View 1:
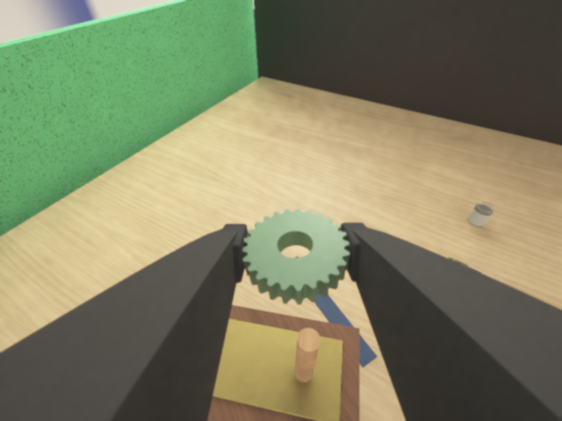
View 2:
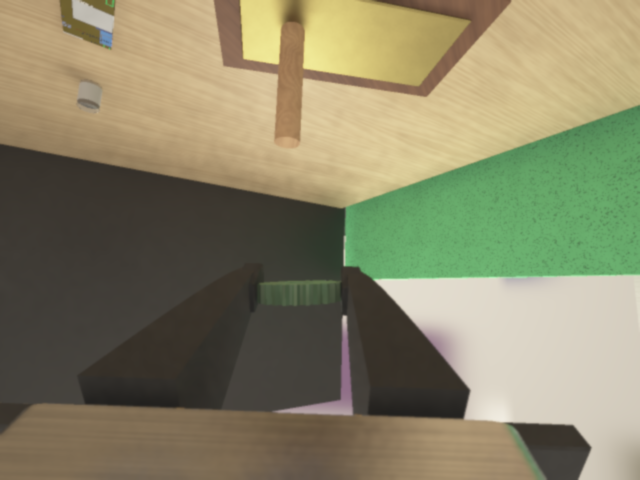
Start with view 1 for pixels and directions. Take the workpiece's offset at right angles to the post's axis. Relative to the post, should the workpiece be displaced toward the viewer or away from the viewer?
Toward the viewer
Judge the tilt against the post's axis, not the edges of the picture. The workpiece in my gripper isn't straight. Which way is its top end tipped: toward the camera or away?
Away from the camera.
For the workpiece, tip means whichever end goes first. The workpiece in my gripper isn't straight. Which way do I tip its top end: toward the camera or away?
Toward the camera.
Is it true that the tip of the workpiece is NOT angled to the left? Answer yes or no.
yes
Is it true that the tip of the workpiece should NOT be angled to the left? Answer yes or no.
no
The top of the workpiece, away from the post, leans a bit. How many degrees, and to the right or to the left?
3.6° to the left
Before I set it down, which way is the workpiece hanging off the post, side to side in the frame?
Left
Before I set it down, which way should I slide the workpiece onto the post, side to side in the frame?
Right
